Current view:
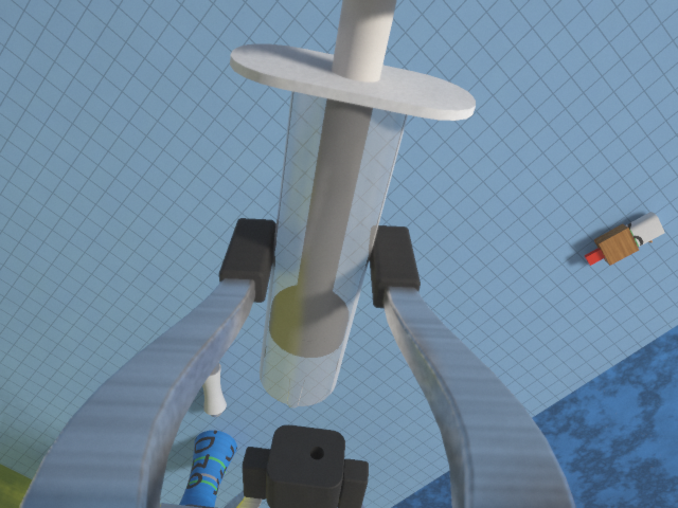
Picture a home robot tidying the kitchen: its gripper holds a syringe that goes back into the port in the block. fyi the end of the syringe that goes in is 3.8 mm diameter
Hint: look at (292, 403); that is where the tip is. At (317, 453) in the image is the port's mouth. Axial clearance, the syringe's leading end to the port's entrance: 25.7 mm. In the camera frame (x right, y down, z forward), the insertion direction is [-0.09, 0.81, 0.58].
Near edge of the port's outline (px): (316, 459)
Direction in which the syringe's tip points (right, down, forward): [-0.18, 0.80, 0.57]
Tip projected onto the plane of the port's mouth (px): (289, 456)
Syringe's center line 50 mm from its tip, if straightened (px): (301, 252)
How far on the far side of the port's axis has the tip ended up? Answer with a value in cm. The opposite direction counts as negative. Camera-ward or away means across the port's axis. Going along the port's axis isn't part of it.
-0.2
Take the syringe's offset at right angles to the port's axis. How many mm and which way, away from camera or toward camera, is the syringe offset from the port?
2 mm toward the camera.
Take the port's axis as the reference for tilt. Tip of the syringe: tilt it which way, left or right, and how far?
4.7° to the right
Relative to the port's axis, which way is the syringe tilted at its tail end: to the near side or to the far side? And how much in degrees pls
Far side, 0.4°
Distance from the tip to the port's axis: 0.8 cm
